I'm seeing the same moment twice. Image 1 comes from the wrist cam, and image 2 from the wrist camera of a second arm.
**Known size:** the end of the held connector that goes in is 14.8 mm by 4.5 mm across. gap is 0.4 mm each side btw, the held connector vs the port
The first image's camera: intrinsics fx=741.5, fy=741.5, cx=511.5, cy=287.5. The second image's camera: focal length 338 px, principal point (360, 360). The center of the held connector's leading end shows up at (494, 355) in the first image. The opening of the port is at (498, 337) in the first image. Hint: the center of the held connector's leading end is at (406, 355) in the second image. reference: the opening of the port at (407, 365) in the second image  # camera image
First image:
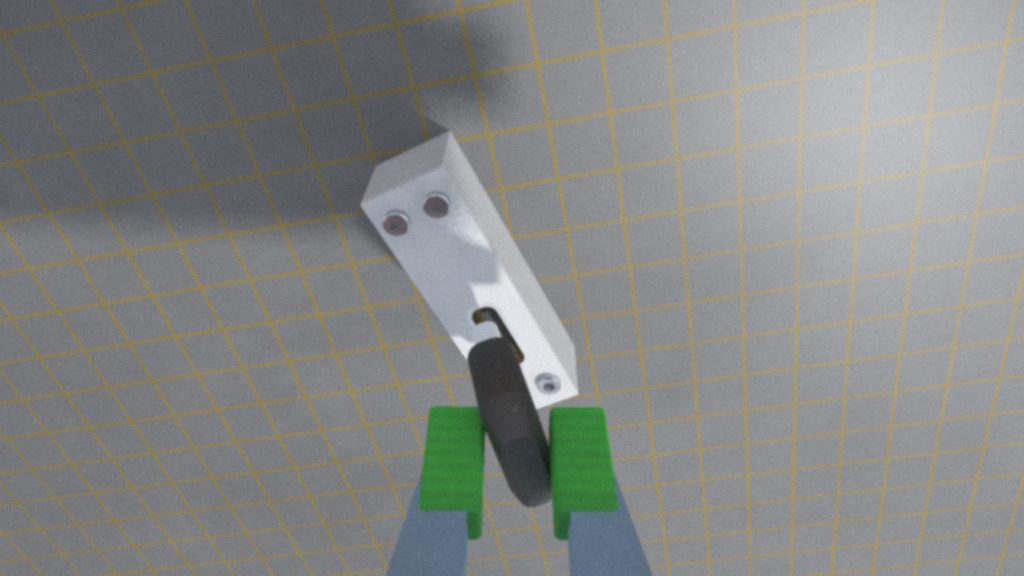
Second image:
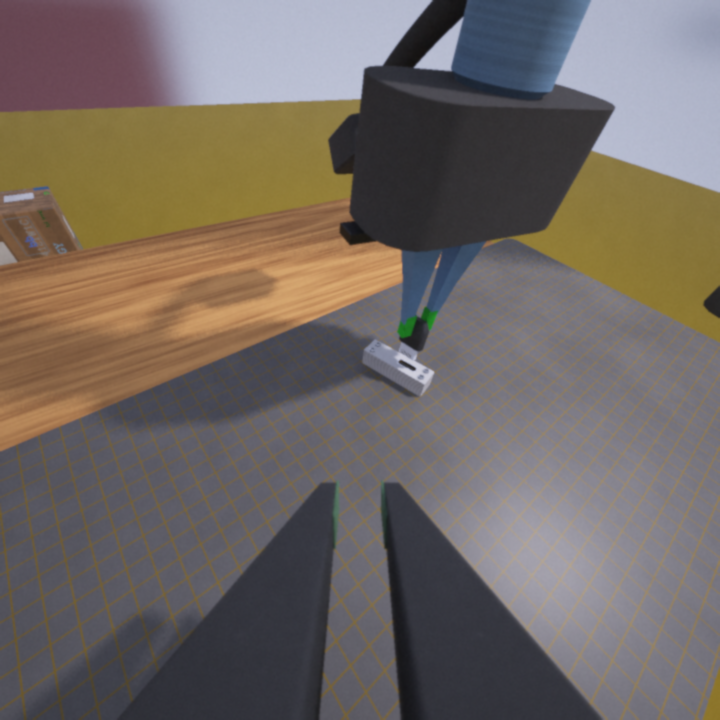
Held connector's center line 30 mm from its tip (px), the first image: (525, 463)
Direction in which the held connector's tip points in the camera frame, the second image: [-0.19, 0.80, 0.56]
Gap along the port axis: 8.9 mm
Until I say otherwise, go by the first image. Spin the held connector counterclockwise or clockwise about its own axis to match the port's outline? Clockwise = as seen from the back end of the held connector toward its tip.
Counterclockwise
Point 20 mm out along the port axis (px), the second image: (412, 347)
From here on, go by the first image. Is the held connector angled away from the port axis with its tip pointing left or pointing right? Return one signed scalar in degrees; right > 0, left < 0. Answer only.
-10.6
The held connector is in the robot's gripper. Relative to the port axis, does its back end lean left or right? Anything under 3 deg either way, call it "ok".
Right
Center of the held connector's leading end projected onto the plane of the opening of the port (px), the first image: (496, 325)
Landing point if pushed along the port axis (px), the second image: (404, 363)
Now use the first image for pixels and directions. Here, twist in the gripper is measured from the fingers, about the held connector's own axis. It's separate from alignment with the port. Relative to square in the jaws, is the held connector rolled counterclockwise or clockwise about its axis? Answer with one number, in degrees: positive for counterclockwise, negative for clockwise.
17.8
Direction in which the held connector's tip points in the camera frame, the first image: [-0.17, -0.45, 0.88]
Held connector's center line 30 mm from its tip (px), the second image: (418, 321)
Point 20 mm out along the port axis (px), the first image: (494, 410)
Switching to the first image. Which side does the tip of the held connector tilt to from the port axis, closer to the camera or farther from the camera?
Farther
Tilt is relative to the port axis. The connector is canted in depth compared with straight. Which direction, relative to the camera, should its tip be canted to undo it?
Toward the camera
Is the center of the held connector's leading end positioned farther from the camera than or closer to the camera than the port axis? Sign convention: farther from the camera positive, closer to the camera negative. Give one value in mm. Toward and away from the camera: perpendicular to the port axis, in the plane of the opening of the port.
-2.8
